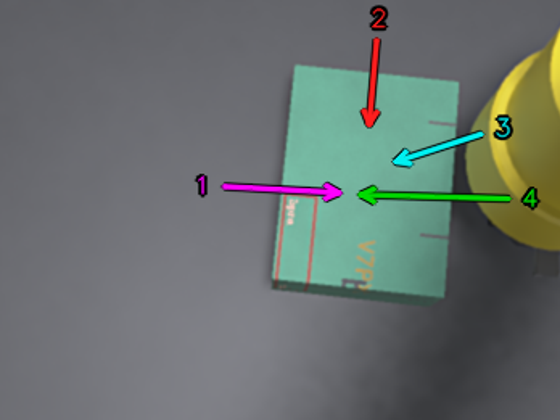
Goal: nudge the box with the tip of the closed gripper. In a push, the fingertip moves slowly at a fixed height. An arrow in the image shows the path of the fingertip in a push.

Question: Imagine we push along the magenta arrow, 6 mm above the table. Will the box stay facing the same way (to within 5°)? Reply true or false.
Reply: true
